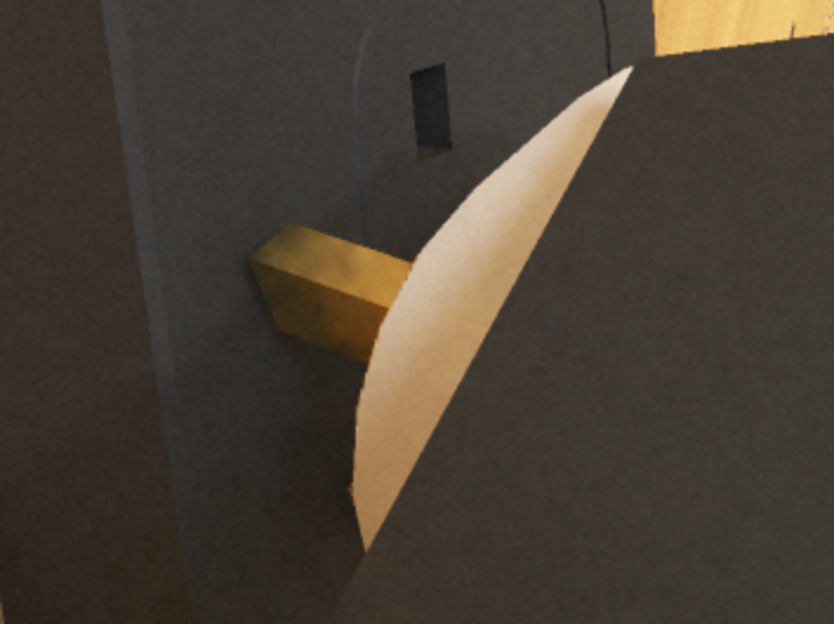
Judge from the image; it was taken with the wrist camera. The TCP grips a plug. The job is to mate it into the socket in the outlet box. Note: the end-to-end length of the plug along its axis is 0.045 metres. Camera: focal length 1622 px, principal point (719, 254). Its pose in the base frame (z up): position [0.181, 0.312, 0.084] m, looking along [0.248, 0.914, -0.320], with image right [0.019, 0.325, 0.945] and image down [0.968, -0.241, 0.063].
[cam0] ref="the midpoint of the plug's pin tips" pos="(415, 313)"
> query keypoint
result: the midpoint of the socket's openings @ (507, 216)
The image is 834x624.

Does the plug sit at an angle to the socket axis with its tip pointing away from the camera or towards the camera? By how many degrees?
away, 6.5°
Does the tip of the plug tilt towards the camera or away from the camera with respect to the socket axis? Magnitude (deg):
away, 6.5°
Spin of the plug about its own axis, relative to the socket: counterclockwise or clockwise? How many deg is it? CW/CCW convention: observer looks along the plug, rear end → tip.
counterclockwise, 21.8°
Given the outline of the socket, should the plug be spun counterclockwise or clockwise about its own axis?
clockwise
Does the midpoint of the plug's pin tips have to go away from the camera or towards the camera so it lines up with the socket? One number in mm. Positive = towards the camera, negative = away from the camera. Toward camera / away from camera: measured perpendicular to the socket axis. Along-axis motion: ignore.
-15.8
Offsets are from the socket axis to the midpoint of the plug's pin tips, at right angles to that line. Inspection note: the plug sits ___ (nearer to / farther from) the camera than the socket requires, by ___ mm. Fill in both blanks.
Nearer to, 15.8 mm
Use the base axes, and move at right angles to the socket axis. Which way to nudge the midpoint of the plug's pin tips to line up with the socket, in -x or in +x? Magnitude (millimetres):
-x, 3.3 mm
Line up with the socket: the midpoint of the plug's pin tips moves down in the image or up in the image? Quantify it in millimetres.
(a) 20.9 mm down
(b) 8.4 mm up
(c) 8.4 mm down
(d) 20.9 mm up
b
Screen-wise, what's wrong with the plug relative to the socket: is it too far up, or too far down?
It's too far down on the screen.
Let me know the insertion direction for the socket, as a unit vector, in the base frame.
[0.00, 0.10, -0.99]
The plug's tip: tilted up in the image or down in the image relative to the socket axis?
up
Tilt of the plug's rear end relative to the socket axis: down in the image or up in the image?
down
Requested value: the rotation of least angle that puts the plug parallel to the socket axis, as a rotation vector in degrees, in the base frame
[-9, -7, -1]
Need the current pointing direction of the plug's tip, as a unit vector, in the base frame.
[-0.12, 0.26, -0.96]
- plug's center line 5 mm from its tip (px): (465, 330)
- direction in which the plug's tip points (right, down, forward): [-0.83, -0.24, 0.51]
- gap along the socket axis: 2.8 mm
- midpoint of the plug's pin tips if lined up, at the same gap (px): (536, 219)
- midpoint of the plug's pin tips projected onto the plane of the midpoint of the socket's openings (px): (384, 309)
